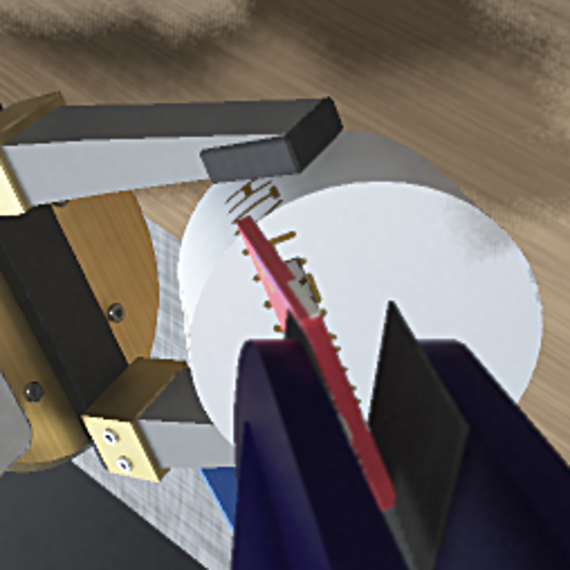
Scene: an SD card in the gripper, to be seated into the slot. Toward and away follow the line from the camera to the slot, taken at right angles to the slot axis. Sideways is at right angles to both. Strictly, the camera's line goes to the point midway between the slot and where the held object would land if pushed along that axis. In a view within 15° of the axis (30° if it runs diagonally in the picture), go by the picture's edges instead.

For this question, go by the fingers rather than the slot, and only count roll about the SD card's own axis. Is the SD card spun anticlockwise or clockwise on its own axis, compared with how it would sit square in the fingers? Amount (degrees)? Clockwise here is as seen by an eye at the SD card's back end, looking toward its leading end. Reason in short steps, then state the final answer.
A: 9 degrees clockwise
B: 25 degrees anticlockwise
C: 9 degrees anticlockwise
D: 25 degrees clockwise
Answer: Across its leading end, its midline runs from (268, 297) to (282, 291)
Square in the fingers, that would run from (267, 294) to (283, 294)
So it's rolled about 25° anticlockwise
=> B
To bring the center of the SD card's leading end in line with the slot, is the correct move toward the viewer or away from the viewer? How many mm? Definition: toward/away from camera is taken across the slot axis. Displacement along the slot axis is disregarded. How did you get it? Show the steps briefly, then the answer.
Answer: Leading end at (275, 294), slot at (317, 326)
Gap along the axis ≈ 13.0 mm
Pushed straight in, it lands at (261, 255)
Its miss has a component of 85.6 px toward the viewer
Scale that way ≈ 5.99 px/mm
Offset = 85.6 / 5.99 = 14.3 mm
=> 14.3 mm away
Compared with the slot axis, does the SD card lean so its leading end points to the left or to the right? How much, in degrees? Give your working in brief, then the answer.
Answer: Leading end at (275, 294)
30 mm back along its center line: (346, 406)
If it were straight, that would be at (322, 421)
The difference has a component of 28.3 px to the right
At about 9.93 px/mm, that's 28.3 / 9.93 = 2.8 mm
Its back end leans asin(2.8 / 30) = 5° that way, so its leading end points to the left
=> 5 degrees left
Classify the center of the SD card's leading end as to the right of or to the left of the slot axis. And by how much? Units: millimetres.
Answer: 3.8 mm left
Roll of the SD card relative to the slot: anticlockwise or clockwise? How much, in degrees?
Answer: 1 degree anticlockwise
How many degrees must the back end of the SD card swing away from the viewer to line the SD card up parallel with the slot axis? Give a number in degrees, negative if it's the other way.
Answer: 1
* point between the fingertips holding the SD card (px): (328, 384)
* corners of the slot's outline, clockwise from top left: (283, 261), (298, 255), (350, 387), (335, 392)
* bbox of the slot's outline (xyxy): [283, 255, 350, 392]
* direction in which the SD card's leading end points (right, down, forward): [-0.02, -0.29, 0.96]
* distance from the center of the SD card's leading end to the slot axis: 14.8 mm
